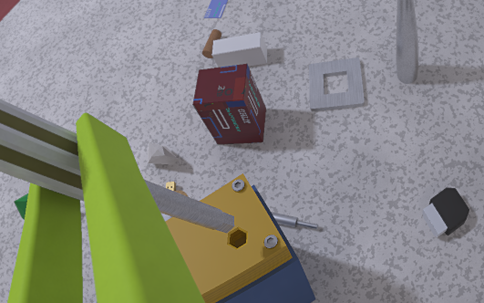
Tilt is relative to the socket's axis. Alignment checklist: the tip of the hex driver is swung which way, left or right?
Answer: right

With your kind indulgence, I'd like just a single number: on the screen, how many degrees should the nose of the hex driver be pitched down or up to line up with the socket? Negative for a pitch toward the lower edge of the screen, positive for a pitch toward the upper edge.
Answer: -3°
